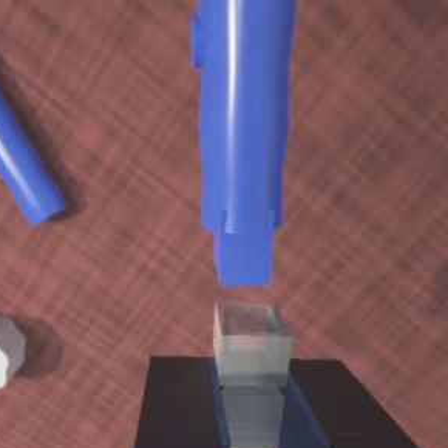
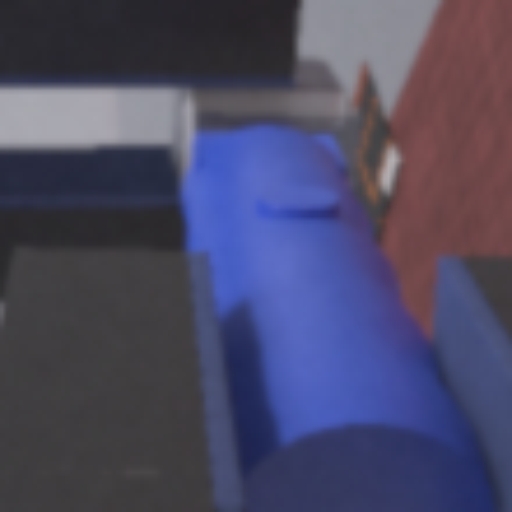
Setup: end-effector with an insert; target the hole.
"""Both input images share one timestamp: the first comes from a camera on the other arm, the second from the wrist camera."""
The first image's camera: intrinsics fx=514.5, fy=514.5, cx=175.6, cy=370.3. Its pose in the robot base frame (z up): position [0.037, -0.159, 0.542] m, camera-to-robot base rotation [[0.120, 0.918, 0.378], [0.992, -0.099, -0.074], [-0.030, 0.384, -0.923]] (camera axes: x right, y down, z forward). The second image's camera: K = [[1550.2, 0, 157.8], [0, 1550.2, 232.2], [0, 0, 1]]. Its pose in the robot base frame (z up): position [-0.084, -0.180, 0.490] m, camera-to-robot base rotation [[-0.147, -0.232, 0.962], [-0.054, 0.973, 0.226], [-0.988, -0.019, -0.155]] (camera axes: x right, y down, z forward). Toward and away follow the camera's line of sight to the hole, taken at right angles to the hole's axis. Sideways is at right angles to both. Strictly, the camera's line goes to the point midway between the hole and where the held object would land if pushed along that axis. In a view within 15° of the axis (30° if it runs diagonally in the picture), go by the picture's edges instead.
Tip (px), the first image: (240, 272)
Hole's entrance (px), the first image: (250, 317)
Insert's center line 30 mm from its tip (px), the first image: (244, 56)
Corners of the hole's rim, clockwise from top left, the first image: (224, 304), (268, 304), (280, 332), (230, 331)
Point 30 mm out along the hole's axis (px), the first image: (267, 127)
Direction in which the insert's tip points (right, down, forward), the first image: [0.04, 0.87, 0.50]
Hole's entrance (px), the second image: (273, 169)
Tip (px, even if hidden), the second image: (259, 170)
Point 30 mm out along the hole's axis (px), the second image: (323, 289)
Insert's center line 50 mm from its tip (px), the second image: (321, 385)
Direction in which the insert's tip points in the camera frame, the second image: [-0.02, -0.31, 0.95]
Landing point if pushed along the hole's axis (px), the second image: (248, 142)
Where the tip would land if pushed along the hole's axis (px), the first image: (236, 322)

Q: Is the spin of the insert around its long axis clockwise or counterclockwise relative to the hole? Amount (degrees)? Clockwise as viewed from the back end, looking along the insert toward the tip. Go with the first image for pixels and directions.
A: Counterclockwise, 1.5°

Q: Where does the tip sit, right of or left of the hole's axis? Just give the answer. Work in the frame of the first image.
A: Left

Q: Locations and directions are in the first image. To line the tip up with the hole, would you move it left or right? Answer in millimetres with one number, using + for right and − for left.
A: +2.4

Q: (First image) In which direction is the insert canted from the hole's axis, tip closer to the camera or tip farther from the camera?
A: Farther

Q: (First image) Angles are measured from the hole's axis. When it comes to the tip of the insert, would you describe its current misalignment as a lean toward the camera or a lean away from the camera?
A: Away

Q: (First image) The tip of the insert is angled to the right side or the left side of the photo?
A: It is angled to the right side.

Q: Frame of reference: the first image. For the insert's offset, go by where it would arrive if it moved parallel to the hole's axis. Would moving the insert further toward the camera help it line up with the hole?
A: No

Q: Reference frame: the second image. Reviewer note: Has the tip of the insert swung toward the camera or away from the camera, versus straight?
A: The tip has swung 4.2° away from the camera.

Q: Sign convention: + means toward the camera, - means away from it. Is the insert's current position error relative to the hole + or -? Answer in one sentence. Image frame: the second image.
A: The error is +.

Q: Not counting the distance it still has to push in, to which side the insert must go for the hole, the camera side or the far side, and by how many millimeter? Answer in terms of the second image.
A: To the far side, 3.7 mm.

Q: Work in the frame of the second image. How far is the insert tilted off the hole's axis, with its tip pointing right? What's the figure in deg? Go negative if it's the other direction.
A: +1.4
